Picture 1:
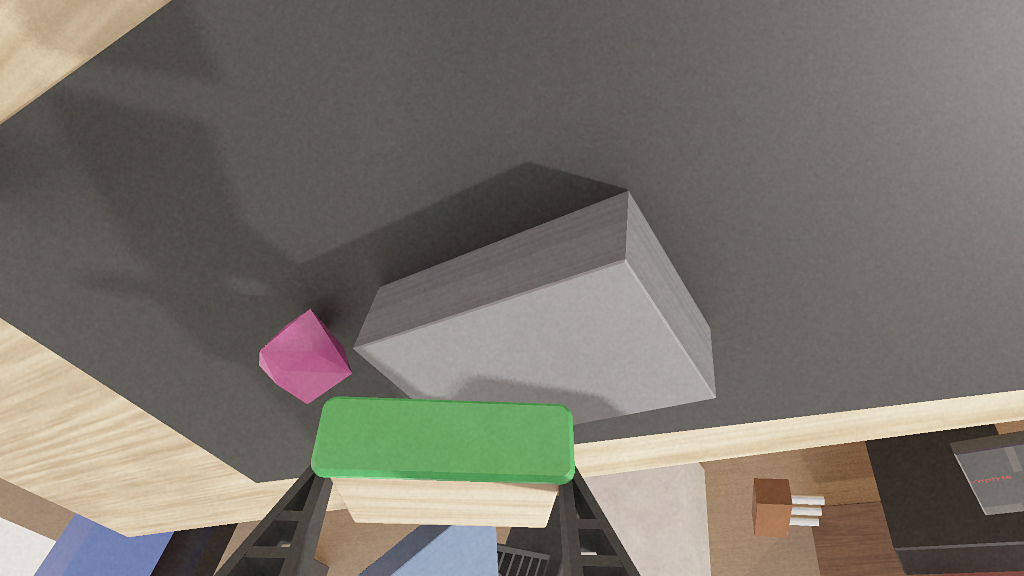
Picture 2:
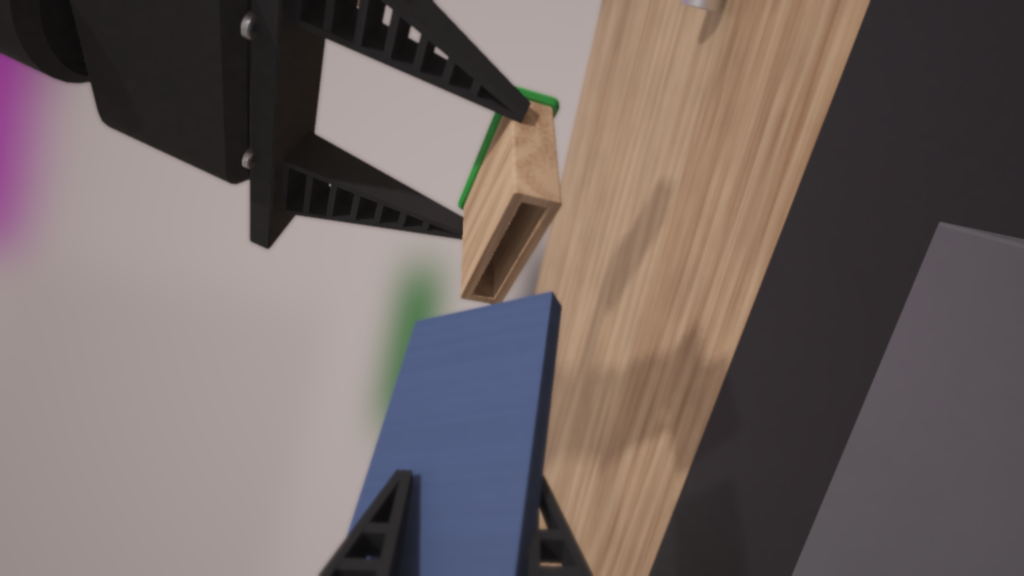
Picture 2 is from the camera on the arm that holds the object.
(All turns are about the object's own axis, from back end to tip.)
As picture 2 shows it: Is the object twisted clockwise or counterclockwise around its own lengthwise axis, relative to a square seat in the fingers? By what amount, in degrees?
counterclockwise, 28°
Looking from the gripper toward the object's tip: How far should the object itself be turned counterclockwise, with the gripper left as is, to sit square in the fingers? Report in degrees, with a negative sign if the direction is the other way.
-28
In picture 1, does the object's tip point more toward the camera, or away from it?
toward
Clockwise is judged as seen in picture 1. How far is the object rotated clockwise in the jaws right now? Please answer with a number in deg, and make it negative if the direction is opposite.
+28
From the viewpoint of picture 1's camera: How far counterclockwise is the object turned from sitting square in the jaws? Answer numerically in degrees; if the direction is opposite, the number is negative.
-28
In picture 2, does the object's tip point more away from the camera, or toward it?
away
